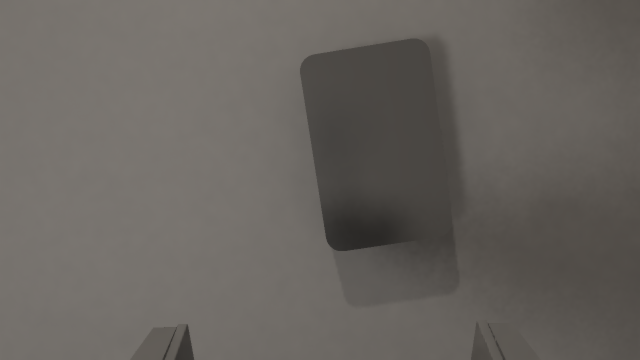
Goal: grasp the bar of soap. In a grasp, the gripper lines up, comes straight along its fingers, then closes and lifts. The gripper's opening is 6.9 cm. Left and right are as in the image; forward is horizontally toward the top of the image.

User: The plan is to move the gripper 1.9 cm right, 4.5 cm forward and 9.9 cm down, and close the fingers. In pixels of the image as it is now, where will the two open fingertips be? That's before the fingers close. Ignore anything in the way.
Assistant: [295, 148] and [452, 145]

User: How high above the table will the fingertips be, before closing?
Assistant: 0.8 cm

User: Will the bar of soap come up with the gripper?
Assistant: Yes
